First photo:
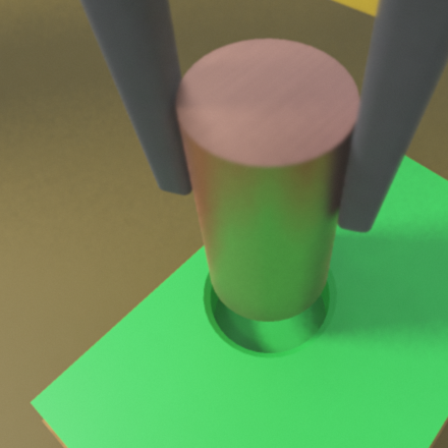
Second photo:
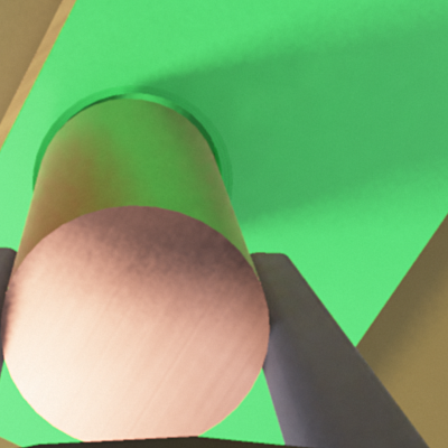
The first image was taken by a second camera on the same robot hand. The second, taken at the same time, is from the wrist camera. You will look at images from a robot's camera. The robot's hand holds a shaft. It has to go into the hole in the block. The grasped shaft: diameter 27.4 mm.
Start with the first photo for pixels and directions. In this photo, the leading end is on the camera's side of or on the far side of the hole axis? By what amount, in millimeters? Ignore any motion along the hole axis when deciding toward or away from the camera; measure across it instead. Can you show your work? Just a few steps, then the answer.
The first photo: leading end at (269, 265), hole at (270, 291)
The second photo: leading end at (128, 187), hole at (132, 185)
Let g be the gap along the axis, d the offset away from the first photo's camera, and s the offset to the right in the first photo
s ≈ -0.3 mm
In the first photo it looks 5.9 mm out along the axis: 0.43 g + 0.9 d = 5.9
In the second photo it looks 0.4 mm out along the axis: 0.28 g - 0.95 d - 0.16 s = 0.4
Solving: g = 9.0 mm, d = 2.3 mm
=> Far side, 2.3 mm
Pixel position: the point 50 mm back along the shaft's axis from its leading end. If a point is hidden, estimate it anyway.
(268, 110)
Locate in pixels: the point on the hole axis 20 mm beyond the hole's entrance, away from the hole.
(270, 249)
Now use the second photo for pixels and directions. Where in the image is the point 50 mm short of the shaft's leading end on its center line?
(133, 321)
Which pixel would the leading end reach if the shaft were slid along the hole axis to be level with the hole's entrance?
(127, 172)
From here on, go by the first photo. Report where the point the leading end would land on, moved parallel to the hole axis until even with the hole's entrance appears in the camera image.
(269, 282)
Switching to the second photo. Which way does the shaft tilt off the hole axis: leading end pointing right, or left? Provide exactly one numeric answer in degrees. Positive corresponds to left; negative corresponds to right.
0
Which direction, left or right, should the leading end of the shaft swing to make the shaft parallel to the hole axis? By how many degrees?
0 degrees
